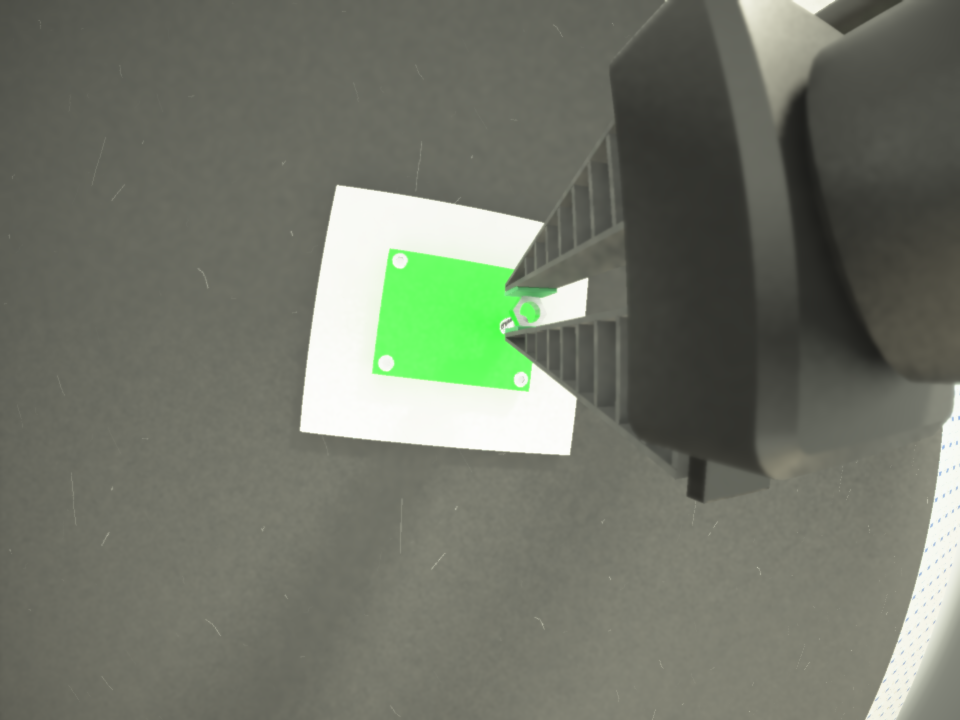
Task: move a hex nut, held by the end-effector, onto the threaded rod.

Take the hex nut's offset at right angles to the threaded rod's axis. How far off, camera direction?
2 mm too far from the camera.

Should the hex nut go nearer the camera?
Yes

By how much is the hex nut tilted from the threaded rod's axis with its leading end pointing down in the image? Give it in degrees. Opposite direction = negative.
0

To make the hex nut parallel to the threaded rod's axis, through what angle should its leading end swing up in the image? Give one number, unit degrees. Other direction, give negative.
0
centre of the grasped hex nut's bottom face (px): (525, 313)
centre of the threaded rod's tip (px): (520, 323)
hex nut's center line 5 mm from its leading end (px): (528, 312)
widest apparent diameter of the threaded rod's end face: 18 px
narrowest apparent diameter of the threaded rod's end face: 17 px
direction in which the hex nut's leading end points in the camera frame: [-0.23, 0.00, 0.97]
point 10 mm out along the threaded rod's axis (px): (529, 321)
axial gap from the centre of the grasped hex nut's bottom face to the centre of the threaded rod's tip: 4 mm
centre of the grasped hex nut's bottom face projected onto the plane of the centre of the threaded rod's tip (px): (521, 314)
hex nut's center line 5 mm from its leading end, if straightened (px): (529, 312)
